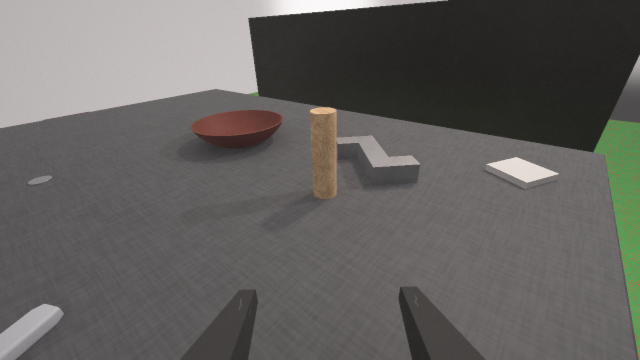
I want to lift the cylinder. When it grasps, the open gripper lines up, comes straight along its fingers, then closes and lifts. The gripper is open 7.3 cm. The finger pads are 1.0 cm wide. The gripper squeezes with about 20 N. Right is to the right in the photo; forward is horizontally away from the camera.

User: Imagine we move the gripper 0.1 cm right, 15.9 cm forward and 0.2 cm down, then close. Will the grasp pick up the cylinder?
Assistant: No
